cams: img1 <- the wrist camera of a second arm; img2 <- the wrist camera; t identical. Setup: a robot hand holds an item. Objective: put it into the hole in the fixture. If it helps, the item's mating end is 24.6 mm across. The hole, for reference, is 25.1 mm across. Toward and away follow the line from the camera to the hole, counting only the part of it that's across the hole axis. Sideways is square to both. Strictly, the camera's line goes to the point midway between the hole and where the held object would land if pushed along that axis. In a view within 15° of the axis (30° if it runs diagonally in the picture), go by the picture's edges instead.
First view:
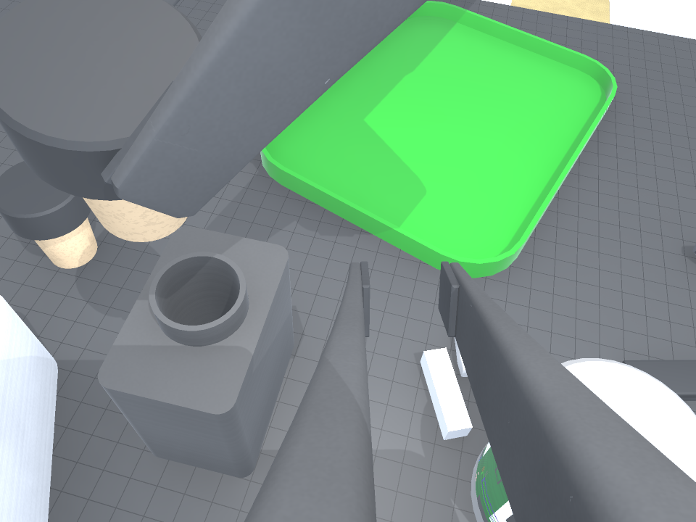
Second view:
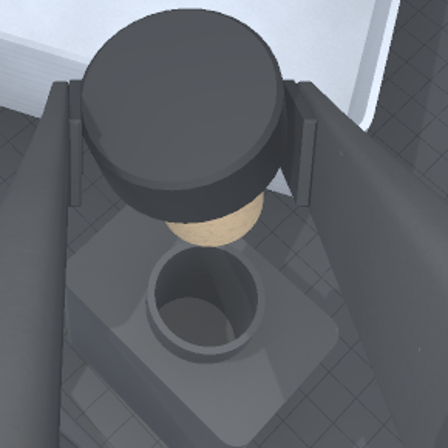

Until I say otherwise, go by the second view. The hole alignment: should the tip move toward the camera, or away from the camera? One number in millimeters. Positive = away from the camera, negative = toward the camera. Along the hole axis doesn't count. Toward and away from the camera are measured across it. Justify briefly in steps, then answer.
The second view: tip at (210, 197), hole at (206, 295)
The first view: tip at (144, 200), hole at (197, 289)
Let g be the gap along the axis, d the offset away from the second view's camera, and s the offset to the right in the second view
s ≈ -5.2 mm
In the second view it looks 18.8 mm out along the axis: 0.31 g + 0.95 d + 0.03 s = 18.8
In the first view it looks 22.9 mm out along the axis: 0.58 g + 0.13 d + 0.81 s = 22.9
Solving: g = 45.6 mm, d = 5.1 mm
So: -5.1

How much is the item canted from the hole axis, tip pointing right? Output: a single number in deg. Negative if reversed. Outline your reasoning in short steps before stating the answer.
Tip at (210, 197)
30 mm back along its center line: (189, 130)
If it were straight, that would be at (228, 130)
The difference has a component of 37.6 px left
At about 5.7 px/mm, that's 37.6 / 5.7 = 6.6 mm
Its tail end leans asin(6.6 / 30) = 13° that way, so its tip points right
So: +13
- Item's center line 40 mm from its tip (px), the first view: (102, 76)
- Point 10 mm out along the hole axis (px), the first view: (192, 270)
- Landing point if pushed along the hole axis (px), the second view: (191, 270)
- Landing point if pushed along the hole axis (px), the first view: (182, 306)
